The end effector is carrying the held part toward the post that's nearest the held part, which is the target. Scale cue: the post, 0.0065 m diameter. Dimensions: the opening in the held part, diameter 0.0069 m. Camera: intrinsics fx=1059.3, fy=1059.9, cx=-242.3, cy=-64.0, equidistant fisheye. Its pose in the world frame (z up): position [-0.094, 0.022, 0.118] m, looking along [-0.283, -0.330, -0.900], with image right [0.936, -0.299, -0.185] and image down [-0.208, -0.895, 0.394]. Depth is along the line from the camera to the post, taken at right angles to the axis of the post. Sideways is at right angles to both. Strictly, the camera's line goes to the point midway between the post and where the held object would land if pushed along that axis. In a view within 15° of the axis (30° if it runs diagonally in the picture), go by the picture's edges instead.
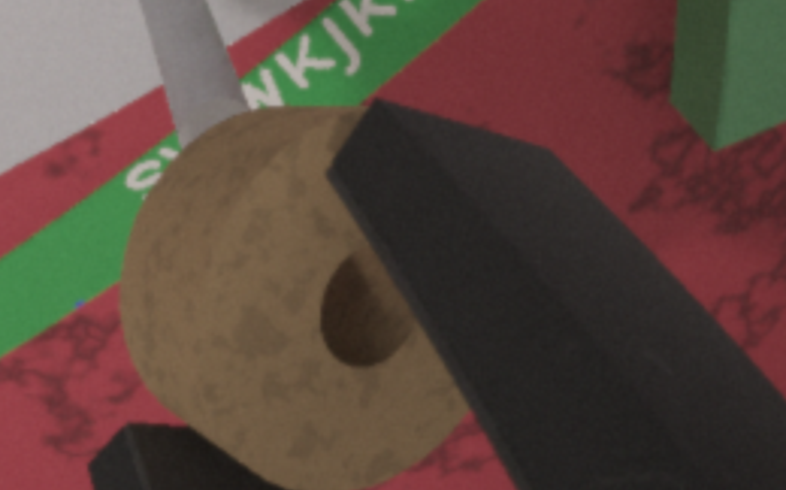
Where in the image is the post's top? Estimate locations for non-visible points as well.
(217, 132)
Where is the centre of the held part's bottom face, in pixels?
(272, 274)
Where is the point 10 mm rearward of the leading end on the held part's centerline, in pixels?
(354, 300)
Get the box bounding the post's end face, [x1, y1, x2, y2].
[179, 98, 255, 165]
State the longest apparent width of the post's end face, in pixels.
79 px
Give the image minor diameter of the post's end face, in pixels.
63 px
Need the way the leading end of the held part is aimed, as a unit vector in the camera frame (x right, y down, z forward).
[-0.02, 0.14, 0.99]
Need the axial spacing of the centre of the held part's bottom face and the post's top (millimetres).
20.1 mm
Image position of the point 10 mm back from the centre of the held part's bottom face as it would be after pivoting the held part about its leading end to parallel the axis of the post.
(304, 386)
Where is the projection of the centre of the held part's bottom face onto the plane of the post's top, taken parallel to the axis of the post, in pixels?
(218, 107)
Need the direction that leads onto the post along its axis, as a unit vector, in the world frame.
[0.00, 0.00, -1.00]
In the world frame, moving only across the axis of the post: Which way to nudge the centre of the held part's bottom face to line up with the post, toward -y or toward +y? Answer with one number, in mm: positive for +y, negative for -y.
-2.4
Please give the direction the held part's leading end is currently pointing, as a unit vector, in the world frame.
[-0.33, -0.44, -0.83]
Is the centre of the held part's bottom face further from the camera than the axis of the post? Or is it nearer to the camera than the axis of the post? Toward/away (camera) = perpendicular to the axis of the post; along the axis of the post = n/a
nearer
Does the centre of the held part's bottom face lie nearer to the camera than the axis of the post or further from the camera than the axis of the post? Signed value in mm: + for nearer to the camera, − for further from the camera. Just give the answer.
2.3
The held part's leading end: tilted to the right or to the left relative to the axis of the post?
left
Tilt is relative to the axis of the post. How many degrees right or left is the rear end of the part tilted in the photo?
24° right.
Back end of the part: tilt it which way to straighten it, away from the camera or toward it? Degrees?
Away from the camera, 24°
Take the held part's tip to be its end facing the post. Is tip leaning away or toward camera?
away
